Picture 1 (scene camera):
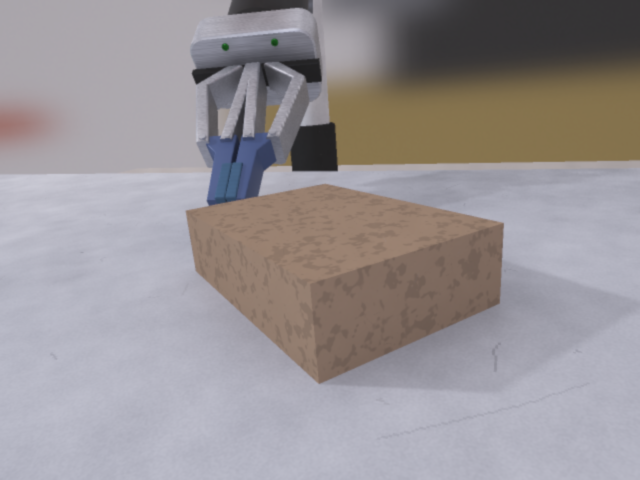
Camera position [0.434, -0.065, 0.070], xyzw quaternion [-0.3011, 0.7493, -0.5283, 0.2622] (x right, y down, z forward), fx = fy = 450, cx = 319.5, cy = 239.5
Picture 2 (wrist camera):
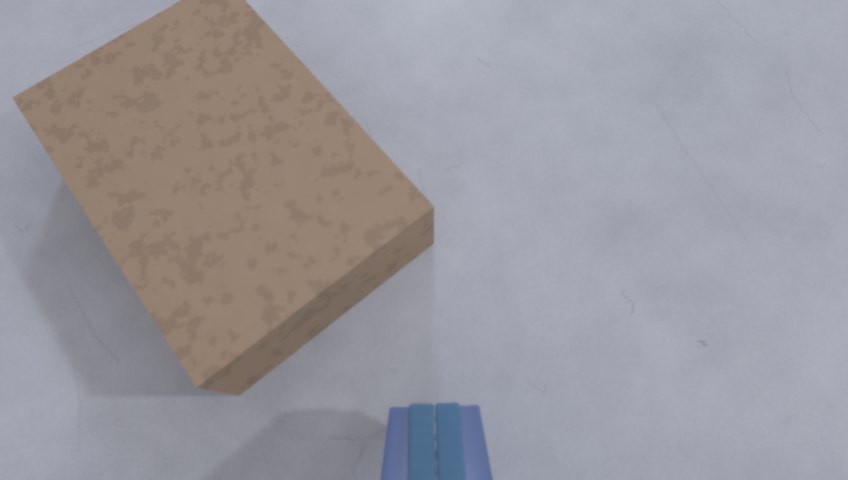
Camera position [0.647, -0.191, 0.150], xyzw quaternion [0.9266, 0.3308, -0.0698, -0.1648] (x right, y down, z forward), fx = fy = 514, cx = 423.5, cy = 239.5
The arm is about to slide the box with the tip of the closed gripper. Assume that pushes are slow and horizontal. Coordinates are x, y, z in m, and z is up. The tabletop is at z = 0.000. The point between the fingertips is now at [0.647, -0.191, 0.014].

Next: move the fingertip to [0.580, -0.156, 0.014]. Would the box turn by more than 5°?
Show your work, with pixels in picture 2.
The push goes from [435, 431] to [335, 179].
In picture 2, it goes mostly up.
The center of mass is at [230, 173].
The push's line passes right of the center of mass.
Pushing up, right of the center of mass, turns it counterclockwise.
Answer: Yes.
